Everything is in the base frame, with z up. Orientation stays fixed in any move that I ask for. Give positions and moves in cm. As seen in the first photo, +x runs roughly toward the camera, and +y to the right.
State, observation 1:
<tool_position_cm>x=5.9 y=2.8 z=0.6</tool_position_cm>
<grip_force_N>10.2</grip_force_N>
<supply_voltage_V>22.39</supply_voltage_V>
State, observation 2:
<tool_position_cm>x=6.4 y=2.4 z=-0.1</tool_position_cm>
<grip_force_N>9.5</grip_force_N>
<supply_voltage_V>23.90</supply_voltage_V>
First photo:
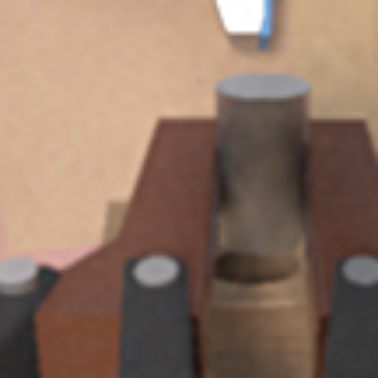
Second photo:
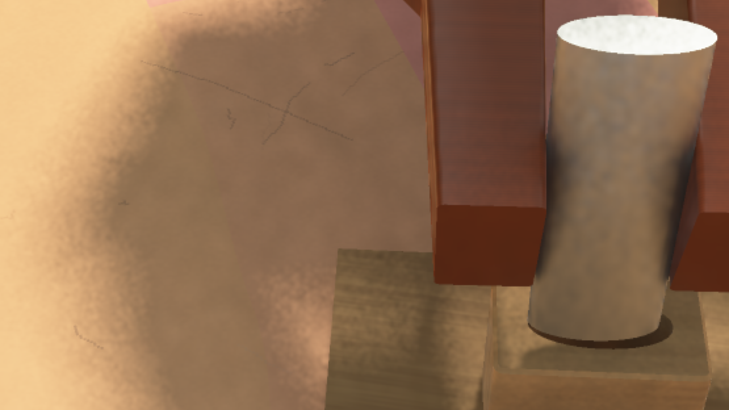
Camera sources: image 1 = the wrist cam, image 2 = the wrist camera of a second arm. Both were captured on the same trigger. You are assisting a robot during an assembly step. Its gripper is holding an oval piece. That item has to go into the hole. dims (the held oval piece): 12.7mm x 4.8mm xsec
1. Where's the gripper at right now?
x=6.4 y=2.4 z=-0.1
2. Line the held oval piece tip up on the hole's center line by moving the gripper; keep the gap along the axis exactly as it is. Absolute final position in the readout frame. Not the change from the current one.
x=6.7 y=2.3 z=-0.1
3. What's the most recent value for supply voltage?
23.90 V
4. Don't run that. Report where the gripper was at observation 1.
x=5.9 y=2.8 z=0.6
